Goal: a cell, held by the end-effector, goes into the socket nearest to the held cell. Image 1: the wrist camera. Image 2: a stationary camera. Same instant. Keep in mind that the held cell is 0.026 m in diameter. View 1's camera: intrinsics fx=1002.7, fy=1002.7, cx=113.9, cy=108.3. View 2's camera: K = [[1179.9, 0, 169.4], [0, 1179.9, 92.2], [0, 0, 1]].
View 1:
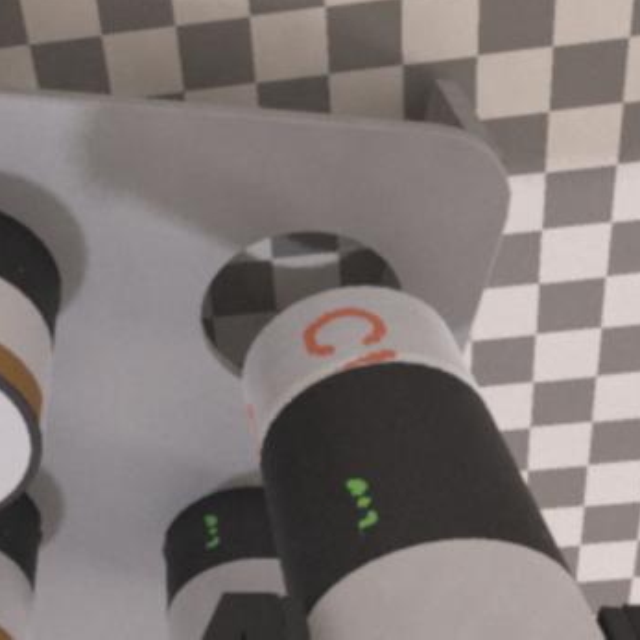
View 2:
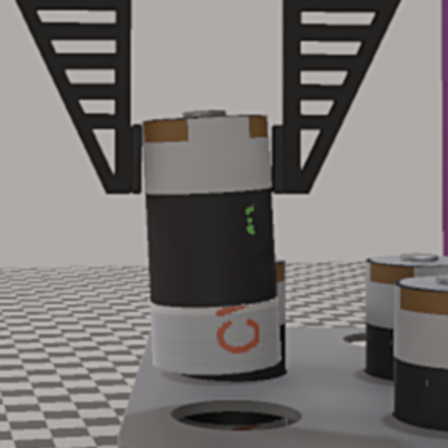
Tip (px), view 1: (347, 369)
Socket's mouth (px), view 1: (301, 315)
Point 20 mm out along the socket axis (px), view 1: (327, 428)
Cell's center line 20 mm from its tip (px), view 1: (394, 502)
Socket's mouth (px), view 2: (236, 414)
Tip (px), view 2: (217, 362)
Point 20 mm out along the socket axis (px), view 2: (236, 315)
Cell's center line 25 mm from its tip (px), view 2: (210, 239)
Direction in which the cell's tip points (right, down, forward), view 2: [0.05, 1.00, -0.04]
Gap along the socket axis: 11 mm
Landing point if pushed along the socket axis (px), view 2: (216, 415)
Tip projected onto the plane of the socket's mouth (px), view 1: (332, 313)
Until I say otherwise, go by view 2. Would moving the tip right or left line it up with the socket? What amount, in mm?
4 mm right
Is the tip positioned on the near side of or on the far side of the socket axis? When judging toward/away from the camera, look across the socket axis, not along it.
Near side
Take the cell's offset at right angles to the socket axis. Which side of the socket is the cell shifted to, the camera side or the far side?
The camera side, 1 mm.
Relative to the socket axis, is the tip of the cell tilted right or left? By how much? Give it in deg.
3° right
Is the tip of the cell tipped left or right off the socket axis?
Right
